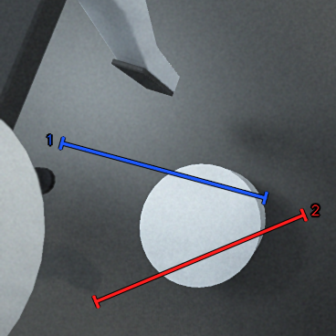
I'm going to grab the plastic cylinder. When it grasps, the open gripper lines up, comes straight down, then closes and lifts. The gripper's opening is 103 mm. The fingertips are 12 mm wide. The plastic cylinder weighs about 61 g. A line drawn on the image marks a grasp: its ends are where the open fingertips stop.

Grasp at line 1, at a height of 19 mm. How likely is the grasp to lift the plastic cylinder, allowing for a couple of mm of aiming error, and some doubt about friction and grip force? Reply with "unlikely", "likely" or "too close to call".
unlikely
